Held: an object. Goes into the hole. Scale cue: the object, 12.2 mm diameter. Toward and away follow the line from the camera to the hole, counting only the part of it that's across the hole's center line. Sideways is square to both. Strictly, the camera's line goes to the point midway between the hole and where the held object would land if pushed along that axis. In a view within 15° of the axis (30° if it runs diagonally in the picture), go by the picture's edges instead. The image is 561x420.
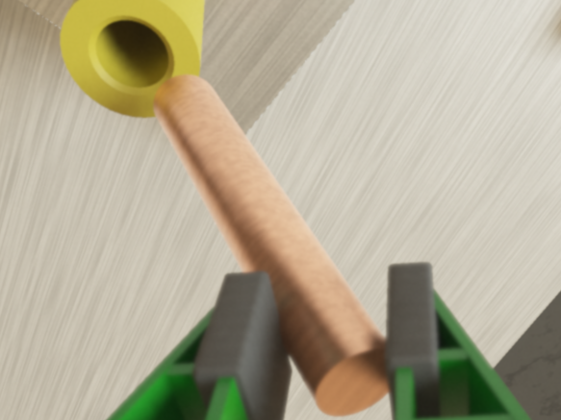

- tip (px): [186, 105]
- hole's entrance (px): [132, 57]
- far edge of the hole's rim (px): [128, 88]
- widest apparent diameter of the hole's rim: 78 px
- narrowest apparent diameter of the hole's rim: 63 px
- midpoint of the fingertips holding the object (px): [337, 320]
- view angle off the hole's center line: 23°
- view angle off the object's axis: 30°
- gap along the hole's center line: 10 mm
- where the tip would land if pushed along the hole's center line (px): [188, 84]
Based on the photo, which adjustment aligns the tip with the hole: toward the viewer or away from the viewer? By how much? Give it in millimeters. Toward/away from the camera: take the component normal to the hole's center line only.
2 mm toward
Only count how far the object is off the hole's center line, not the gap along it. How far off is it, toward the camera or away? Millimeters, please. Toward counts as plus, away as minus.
-2 mm
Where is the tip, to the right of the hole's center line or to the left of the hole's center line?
right
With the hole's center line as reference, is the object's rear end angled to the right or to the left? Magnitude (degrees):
18° right
